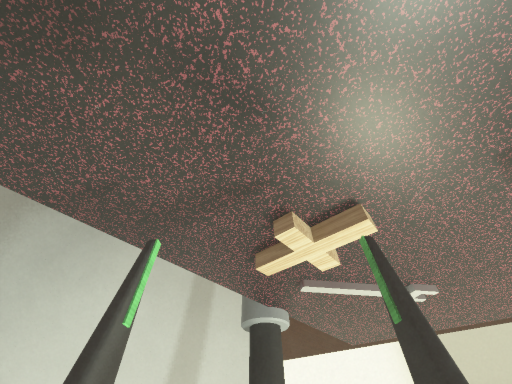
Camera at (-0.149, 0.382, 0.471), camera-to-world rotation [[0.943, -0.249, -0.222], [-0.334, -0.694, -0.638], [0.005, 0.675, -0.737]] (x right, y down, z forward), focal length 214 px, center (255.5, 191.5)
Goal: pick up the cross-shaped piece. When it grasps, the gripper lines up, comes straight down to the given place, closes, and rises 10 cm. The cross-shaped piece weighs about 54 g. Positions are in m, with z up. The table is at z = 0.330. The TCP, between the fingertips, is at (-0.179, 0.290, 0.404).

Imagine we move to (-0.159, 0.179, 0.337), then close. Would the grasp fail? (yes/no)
no
